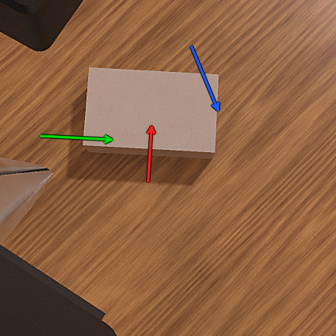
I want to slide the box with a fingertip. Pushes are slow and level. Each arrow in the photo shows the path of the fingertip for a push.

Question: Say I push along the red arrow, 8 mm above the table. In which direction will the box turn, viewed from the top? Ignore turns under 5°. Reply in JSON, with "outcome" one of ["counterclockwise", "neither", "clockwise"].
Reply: {"outcome": "neither"}
